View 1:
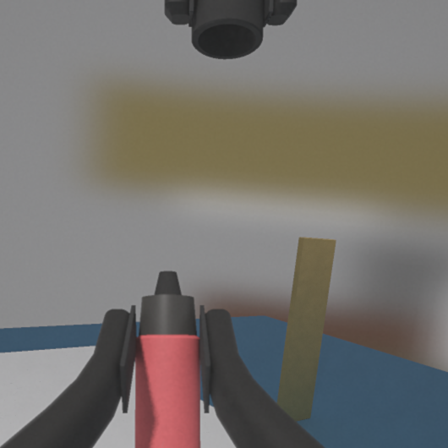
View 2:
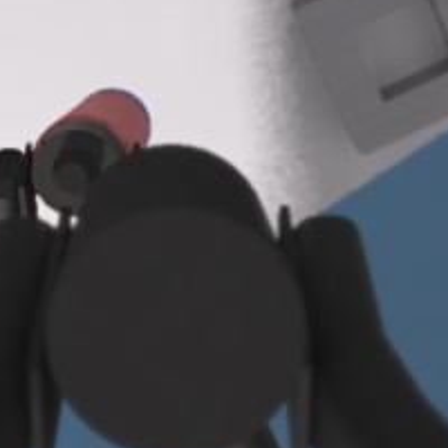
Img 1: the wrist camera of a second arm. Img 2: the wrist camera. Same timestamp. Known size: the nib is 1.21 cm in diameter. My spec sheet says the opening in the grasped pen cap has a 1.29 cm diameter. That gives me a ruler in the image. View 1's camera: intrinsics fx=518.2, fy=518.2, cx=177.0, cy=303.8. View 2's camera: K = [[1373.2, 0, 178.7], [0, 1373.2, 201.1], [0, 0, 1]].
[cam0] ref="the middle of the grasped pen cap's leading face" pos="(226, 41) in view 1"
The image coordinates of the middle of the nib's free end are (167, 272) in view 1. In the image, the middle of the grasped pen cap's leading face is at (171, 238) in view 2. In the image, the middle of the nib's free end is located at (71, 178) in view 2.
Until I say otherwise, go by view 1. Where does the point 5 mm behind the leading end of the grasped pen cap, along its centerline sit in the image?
(227, 19)
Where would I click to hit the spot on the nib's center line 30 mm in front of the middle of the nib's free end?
(168, 134)
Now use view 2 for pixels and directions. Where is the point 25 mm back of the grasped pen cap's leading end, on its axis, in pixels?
(175, 318)
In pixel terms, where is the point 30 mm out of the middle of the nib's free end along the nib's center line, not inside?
(43, 214)
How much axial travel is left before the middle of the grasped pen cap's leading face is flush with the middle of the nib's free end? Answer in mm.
52.1 mm
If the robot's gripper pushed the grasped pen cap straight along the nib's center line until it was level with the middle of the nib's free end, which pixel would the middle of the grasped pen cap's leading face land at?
(180, 168)
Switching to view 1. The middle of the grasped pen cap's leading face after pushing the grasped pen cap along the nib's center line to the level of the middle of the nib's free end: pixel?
(229, 273)
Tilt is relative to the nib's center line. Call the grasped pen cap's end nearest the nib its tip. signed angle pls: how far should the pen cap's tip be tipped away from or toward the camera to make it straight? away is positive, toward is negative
-2°
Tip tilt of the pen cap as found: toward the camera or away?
As found, the tip is tilted 2° away from the camera.
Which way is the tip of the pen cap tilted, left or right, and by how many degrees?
Left, 2 degrees
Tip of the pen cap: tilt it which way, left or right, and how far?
2° to the right
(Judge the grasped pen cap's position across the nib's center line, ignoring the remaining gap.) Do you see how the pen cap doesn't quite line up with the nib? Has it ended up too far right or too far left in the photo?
It's ended up too far right.
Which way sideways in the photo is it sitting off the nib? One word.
right
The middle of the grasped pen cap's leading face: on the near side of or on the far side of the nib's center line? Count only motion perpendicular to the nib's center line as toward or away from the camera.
Far side
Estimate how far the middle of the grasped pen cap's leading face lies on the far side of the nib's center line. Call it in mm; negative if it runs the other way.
1.8
